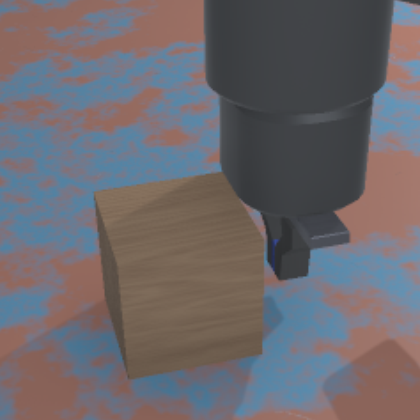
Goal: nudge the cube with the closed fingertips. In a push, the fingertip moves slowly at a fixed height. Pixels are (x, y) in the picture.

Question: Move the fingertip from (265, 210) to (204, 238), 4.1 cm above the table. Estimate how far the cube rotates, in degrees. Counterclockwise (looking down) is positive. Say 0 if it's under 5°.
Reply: 0
